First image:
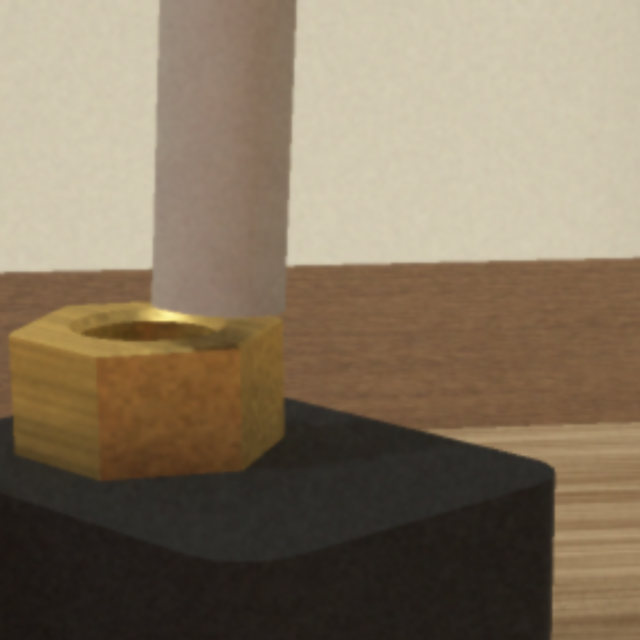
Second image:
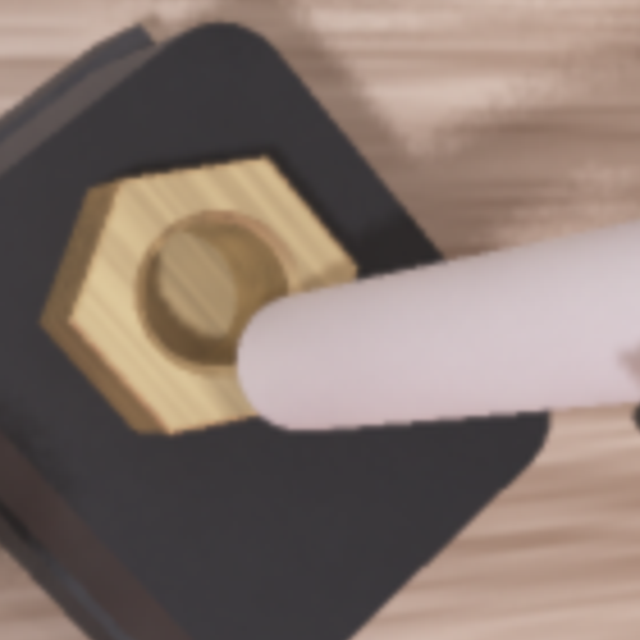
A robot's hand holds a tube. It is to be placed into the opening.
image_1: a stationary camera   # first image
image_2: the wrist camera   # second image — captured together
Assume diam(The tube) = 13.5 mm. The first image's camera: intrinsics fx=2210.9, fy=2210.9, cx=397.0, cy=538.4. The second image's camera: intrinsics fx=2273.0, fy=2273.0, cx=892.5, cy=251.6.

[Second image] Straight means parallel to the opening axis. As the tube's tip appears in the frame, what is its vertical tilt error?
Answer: Tip tilted down
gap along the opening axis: 0.0031 m
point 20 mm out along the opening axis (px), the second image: (284, 288)
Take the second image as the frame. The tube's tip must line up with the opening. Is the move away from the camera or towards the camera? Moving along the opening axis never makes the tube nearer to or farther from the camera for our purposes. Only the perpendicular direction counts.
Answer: towards
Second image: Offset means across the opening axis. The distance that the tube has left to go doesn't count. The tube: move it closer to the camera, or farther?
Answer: Closer
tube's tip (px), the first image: (218, 307)
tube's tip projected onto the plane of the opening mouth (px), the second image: (293, 362)
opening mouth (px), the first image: (147, 324)
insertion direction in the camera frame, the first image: [0.00, 0.95, 0.30]
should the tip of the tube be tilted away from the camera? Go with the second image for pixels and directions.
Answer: yes
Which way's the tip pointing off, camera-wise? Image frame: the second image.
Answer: Toward the camera.
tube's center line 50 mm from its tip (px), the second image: (536, 327)
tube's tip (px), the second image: (303, 362)
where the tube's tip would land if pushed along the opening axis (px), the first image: (219, 337)
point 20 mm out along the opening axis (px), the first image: (141, 131)
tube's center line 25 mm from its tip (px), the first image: (226, 55)
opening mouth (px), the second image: (220, 293)
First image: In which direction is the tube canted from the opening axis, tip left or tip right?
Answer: left
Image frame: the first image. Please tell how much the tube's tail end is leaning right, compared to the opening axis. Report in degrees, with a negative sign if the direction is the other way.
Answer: 3
